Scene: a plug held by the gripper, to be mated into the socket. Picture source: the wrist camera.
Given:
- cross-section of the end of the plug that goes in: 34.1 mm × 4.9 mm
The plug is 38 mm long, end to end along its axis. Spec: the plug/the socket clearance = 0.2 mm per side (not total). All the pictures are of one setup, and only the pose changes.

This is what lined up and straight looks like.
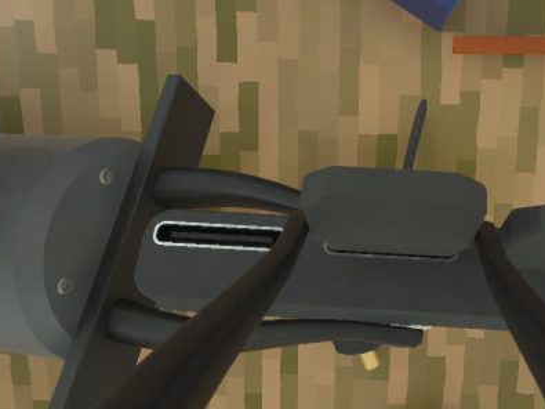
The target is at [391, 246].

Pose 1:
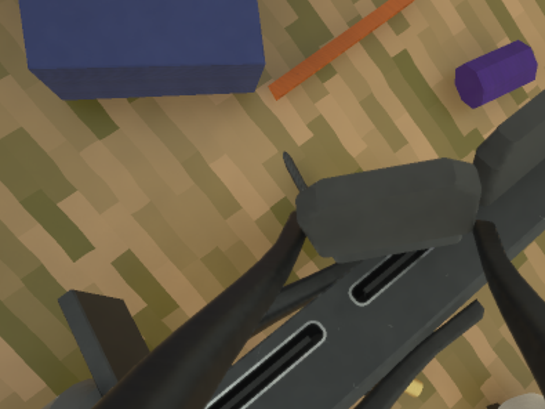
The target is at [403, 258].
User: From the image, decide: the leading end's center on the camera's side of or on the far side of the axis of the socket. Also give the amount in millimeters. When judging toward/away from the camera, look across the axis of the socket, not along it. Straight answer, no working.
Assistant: Far side, 1.8 mm
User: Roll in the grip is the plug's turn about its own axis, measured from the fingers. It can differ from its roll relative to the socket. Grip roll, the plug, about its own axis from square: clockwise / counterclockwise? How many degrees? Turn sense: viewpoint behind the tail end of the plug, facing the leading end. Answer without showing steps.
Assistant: Counterclockwise, 12 degrees
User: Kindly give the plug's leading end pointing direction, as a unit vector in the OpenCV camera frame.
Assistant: [0.08, 0.37, 0.92]

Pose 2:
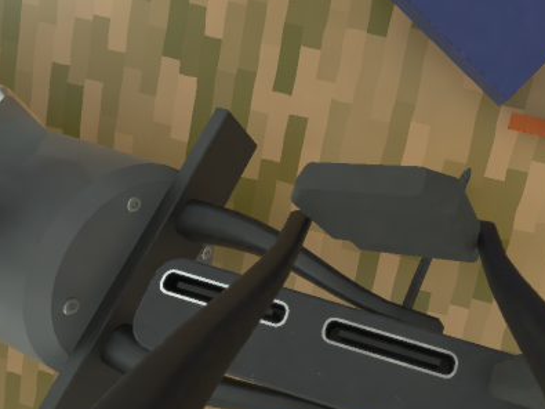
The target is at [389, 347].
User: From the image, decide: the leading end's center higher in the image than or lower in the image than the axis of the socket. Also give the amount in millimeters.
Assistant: Higher, 24.6 mm
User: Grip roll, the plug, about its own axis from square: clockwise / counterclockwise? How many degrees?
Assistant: Clockwise, 11 degrees
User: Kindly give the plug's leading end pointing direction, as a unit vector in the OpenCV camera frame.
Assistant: [0.34, 0.42, 0.84]

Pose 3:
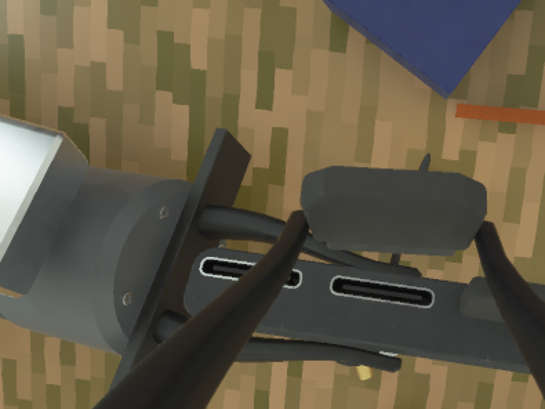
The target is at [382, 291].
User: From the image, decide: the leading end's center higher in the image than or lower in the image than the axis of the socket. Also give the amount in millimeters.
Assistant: Higher, 2.9 mm
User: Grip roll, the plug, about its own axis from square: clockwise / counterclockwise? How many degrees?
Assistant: 0 degrees
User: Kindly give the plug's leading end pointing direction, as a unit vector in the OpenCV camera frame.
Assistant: [-0.01, 0.36, 0.93]

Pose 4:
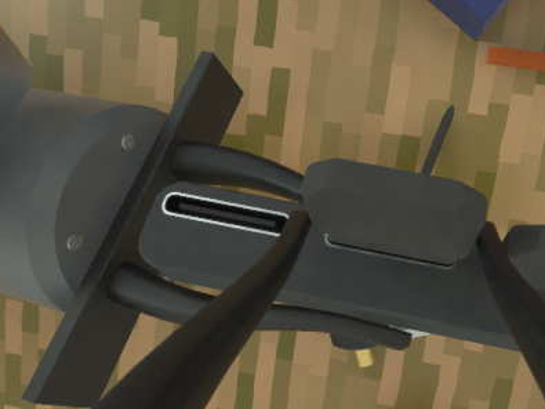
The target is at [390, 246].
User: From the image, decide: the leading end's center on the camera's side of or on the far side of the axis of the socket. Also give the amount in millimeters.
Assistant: 0.0 mm
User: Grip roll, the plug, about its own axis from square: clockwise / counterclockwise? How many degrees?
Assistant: Clockwise, 8 degrees
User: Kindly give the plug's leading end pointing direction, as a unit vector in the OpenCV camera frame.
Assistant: [-0.01, 0.36, 0.93]

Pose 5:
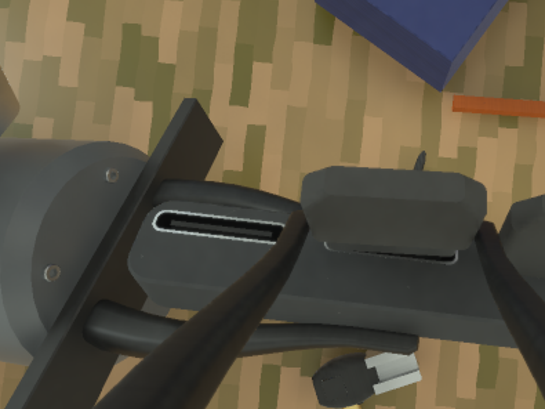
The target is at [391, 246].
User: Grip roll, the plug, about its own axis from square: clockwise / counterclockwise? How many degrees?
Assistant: 0 degrees
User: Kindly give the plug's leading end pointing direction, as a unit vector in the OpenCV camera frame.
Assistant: [-0.01, 0.36, 0.93]

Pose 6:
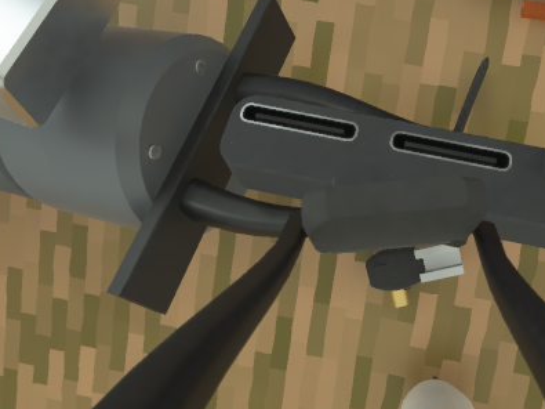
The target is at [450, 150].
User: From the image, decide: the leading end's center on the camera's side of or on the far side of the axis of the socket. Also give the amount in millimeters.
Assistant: Camera's side, 31.5 mm
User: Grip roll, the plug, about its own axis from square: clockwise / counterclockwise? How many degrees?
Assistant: Counterclockwise, 9 degrees
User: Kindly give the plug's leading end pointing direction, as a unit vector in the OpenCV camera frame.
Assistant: [-0.03, 0.26, 0.96]

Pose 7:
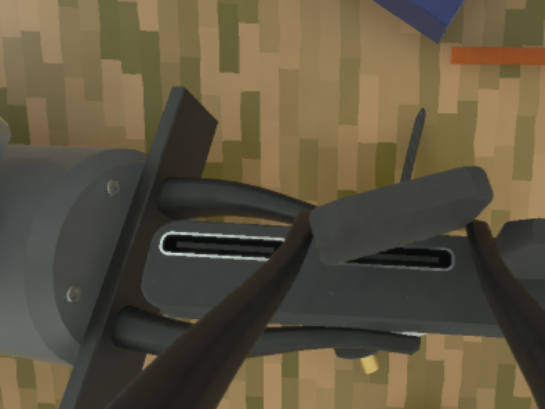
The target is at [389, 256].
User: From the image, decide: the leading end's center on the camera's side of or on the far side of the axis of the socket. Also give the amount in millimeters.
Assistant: Far side, 2.5 mm
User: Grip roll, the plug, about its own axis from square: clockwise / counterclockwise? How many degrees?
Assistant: Counterclockwise, 20 degrees
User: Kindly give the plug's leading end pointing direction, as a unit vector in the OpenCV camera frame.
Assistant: [-0.07, 0.26, 0.96]
